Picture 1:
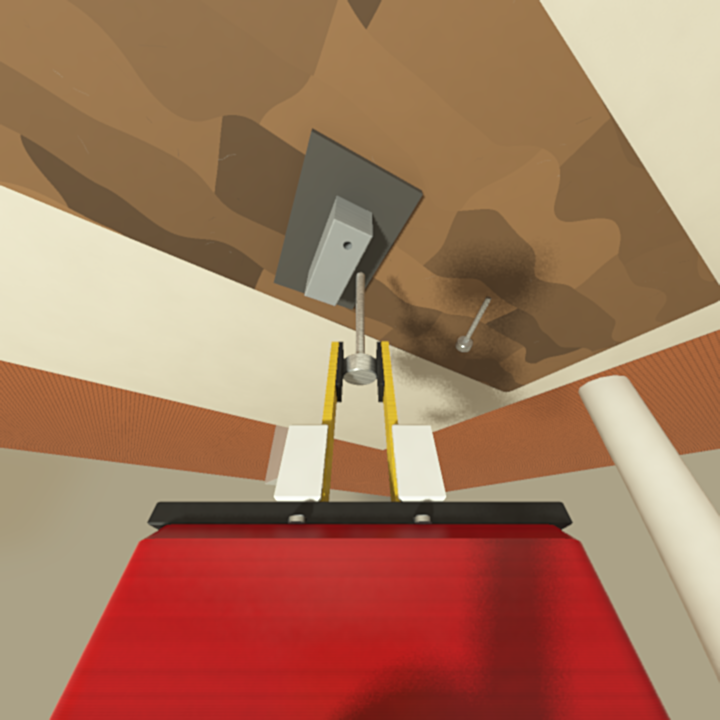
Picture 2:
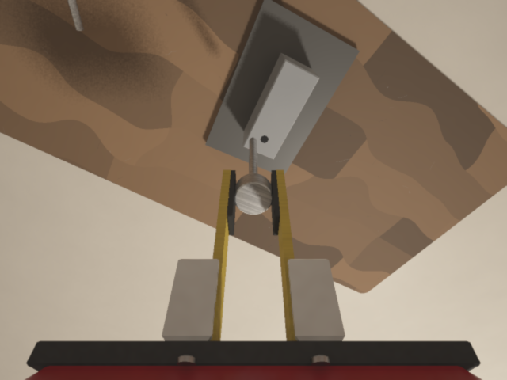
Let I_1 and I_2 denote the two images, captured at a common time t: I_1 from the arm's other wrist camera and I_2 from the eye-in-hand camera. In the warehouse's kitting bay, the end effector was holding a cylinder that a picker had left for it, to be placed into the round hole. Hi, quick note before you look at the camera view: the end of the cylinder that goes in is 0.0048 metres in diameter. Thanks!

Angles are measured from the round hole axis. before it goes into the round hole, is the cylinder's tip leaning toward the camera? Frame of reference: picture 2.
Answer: no
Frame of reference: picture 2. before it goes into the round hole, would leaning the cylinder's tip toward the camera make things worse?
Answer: no
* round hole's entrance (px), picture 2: (264, 139)
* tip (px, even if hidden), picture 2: (252, 140)
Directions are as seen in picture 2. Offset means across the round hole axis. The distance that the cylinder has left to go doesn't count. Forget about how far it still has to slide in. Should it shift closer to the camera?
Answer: No
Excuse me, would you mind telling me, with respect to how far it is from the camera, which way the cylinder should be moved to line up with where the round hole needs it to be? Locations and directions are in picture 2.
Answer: Farther from the camera
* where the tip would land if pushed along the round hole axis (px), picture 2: (252, 129)
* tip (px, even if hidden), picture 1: (360, 275)
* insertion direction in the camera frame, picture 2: [-0.01, -0.55, 0.84]
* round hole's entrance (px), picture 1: (347, 245)
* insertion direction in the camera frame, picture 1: [0.01, -0.82, 0.57]
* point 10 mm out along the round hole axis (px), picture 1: (347, 254)
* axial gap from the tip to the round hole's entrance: 20 mm
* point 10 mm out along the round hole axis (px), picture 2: (264, 145)
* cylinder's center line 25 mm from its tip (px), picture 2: (253, 155)
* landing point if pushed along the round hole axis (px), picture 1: (360, 256)
